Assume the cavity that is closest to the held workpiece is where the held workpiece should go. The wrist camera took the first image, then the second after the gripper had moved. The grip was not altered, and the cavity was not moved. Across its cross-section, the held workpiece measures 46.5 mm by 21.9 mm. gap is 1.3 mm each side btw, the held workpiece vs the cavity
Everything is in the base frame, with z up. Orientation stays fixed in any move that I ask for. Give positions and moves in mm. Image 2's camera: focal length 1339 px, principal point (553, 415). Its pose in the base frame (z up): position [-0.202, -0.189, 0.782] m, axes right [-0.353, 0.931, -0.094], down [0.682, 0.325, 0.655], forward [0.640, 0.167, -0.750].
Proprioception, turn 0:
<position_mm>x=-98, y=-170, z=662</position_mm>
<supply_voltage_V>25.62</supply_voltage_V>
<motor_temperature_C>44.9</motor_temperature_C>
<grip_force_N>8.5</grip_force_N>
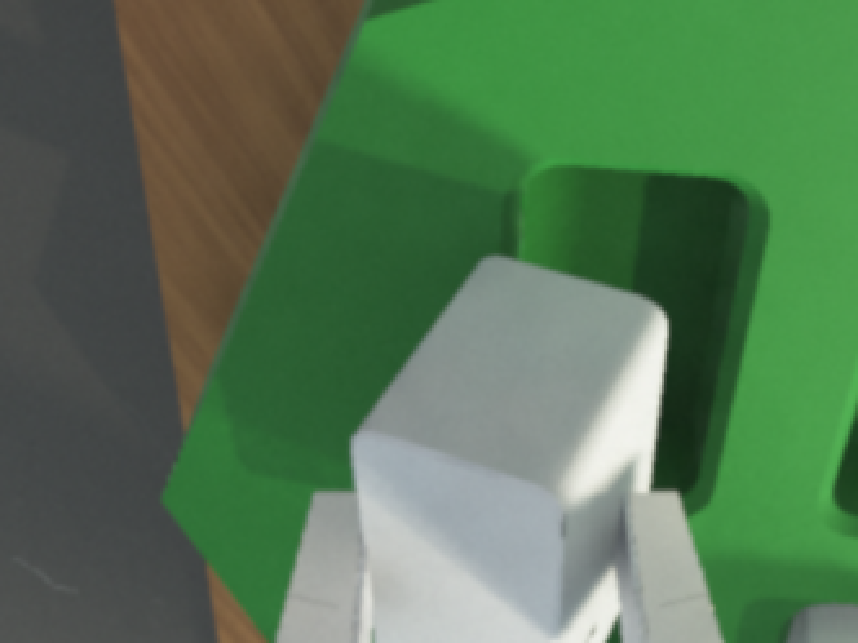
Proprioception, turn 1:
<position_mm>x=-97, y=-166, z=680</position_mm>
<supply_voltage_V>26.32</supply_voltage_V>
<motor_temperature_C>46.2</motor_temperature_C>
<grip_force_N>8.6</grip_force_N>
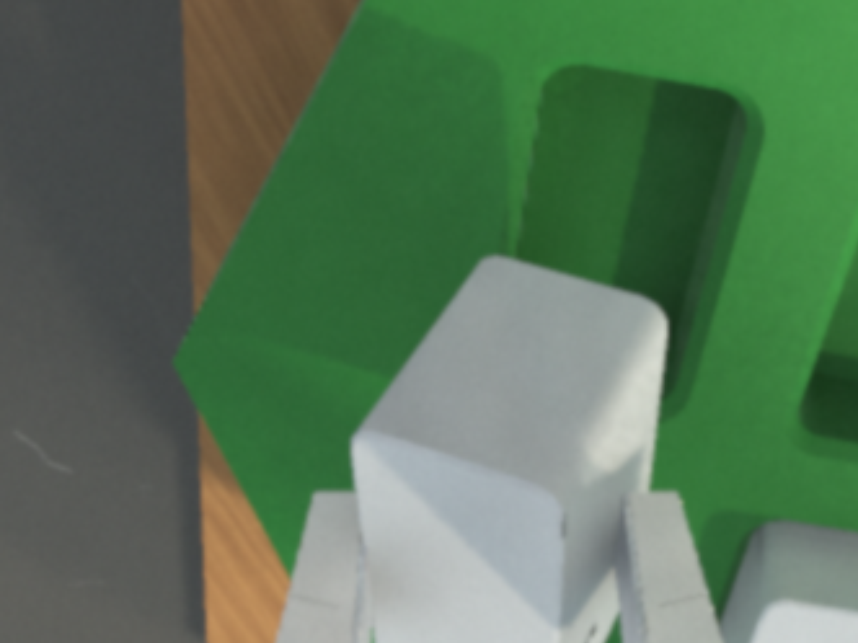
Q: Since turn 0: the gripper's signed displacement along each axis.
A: x=1, y=4, z=18

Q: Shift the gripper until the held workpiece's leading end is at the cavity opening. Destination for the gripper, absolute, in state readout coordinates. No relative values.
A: x=-106, y=-165, z=657
